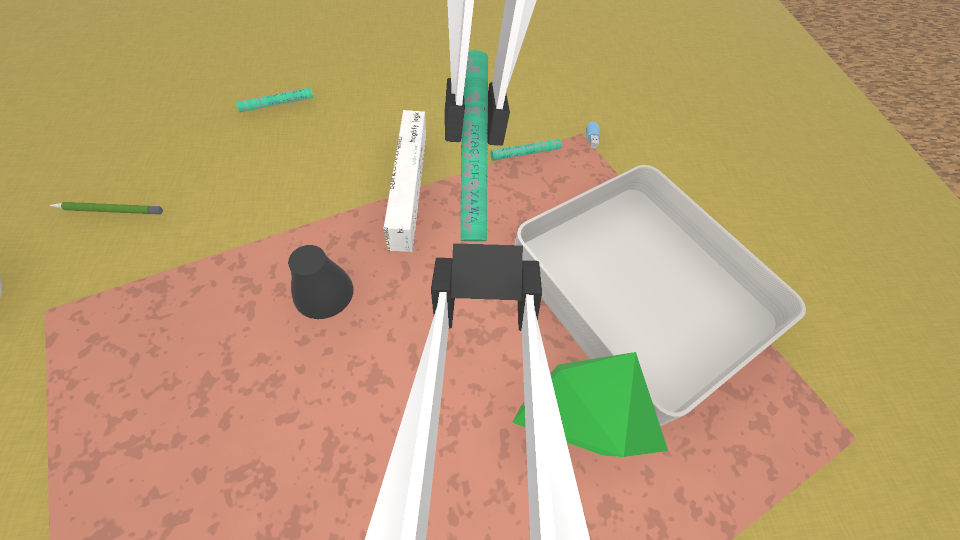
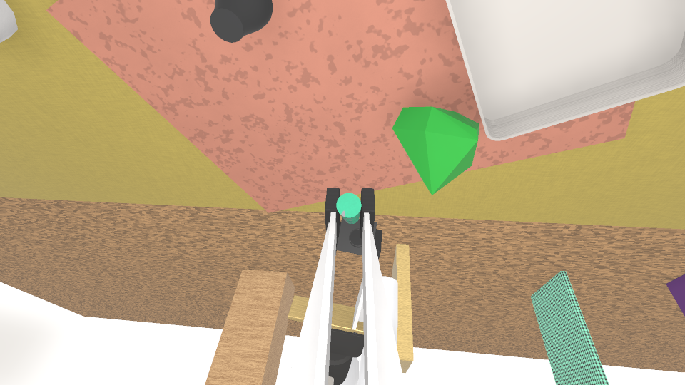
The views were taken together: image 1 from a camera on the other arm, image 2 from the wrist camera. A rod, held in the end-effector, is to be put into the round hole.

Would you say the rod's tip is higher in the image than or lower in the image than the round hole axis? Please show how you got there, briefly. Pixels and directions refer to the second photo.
Leading end at (351, 216), round hole at (358, 237)
Gap along the axis ≈ 3.0 mm
Pushed straight in, it lands at (351, 216)
Its miss has a component of 21.7 px toward the top of the picture
Scale that way ≈ 1.5 px/mm
Offset = 21.7 / 1.5 = 14.5 mm
Final answer: Higher

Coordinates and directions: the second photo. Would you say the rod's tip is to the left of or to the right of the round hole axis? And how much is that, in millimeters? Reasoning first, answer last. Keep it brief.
Leading end at (351, 216), round hole at (358, 237)
Gap along the axis ≈ 3.0 mm
Pushed straight in, it lands at (351, 216)
Its miss has a component of 6.8 px left
Scale that way ≈ 1.49 px/mm
Offset = 6.8 / 1.49 = 4.6 mm
Final answer: 4.6 mm left

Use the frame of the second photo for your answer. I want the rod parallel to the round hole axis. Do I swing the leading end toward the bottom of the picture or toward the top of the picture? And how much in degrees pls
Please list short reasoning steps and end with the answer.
Leading end at (351, 216)
50 mm back along its center line: (350, 209)
If it were straight, that would be at (352, 211)
The difference has a component of 1.3 px toward the top of the picture
At about 1.99 px/mm, that's 1.3 / 1.99 = 0.7 mm
Its tail end leans asin(0.7 / 50) = 1° that way, so its leading end points toward the bottom of the picture
Final answer: 1 deg up

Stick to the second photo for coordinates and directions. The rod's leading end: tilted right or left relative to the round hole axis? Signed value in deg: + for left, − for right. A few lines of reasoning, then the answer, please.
Leading end at (351, 216)
50 mm back along its center line: (350, 209)
If it were straight, that would be at (352, 211)
The difference has a component of 2.3 px left
At about 1.99 px/mm, that's 2.3 / 1.99 = 1.2 mm
Its tail end leans asin(1.2 / 50) = 1° that way, so its leading end points right
Final answer: -1
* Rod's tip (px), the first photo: (473, 240)
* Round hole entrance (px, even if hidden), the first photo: (491, 246)
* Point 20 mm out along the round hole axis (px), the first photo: (493, 192)
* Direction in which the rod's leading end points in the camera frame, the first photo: [-0.01, 1.00, -0.03]
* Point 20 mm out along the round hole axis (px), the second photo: (359, 238)
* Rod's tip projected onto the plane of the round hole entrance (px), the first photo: (473, 248)
